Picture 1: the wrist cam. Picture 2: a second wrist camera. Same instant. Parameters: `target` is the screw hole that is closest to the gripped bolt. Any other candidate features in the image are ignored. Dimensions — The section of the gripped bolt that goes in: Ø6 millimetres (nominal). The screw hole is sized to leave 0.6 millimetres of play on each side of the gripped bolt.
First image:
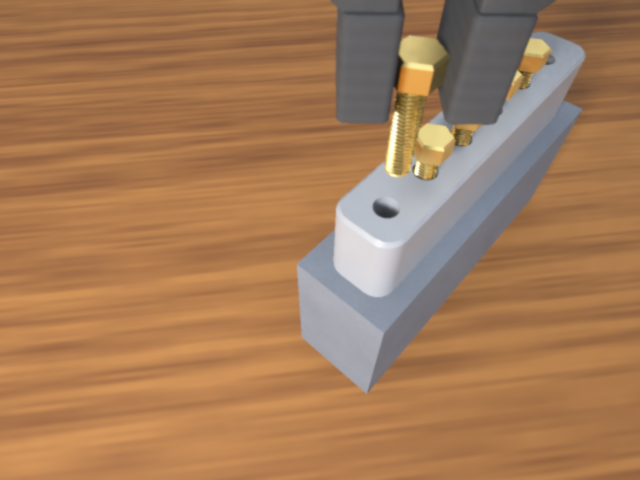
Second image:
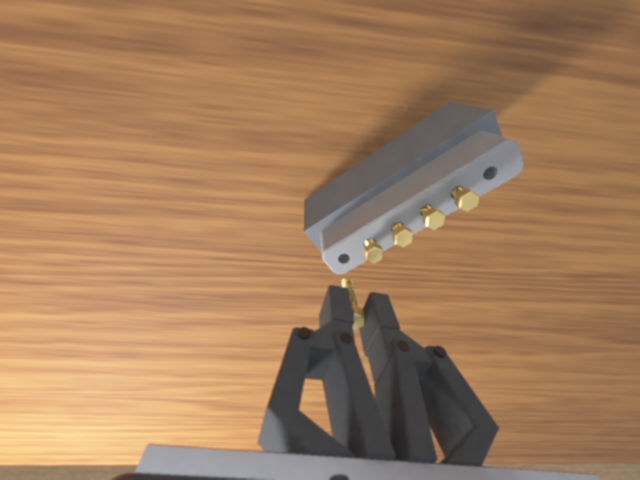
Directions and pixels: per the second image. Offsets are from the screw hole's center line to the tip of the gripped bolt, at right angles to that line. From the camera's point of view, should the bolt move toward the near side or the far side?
Toward the near side.
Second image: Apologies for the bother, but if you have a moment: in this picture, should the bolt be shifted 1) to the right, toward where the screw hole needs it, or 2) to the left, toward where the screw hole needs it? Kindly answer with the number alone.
1
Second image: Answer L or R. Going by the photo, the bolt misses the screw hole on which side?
L
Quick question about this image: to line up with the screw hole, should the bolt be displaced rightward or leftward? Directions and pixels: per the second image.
It should be displaced rightward.
